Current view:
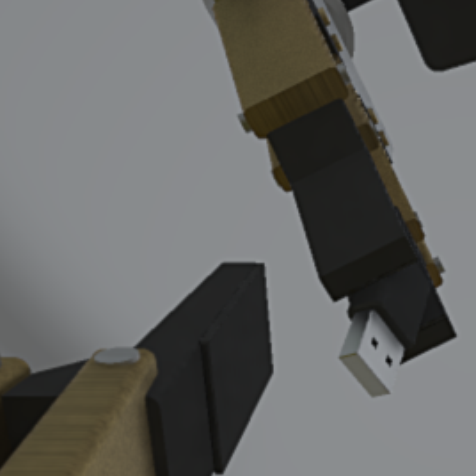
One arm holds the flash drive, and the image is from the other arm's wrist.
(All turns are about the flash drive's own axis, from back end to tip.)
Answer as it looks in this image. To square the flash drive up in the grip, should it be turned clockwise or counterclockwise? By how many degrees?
clockwise, 8°
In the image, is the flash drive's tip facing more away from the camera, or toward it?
toward
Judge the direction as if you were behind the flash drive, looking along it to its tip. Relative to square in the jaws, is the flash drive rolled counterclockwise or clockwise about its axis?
clockwise
